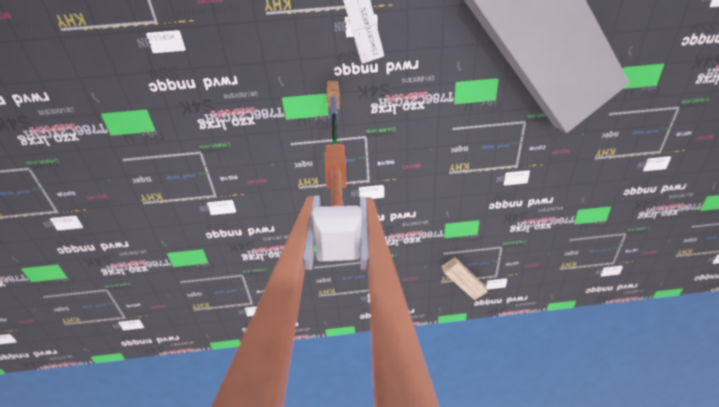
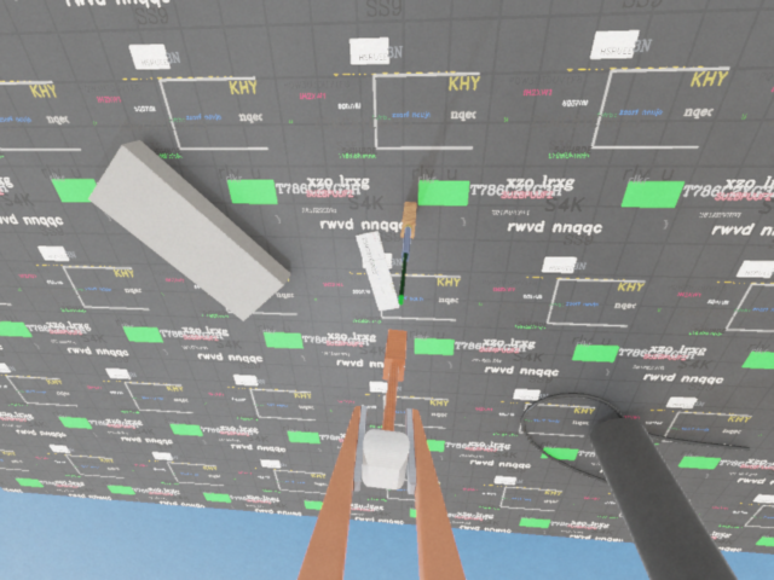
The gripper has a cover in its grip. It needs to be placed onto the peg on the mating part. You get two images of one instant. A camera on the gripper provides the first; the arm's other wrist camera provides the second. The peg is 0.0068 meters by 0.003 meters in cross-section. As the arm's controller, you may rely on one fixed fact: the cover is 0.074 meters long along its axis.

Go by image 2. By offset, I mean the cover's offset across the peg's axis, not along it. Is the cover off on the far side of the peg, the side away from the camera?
Yes

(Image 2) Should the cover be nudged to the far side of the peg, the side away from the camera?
No

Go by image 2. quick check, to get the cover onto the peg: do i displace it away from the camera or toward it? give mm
toward the camera, 5.3 mm
